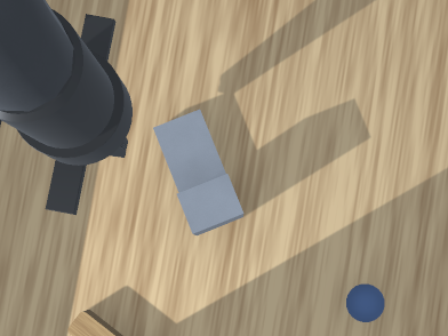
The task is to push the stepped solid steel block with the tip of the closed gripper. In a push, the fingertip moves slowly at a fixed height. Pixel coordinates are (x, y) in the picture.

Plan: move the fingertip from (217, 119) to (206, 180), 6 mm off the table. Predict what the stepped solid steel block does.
It slides, and turns counterclockwise by about 30° (seen from above).
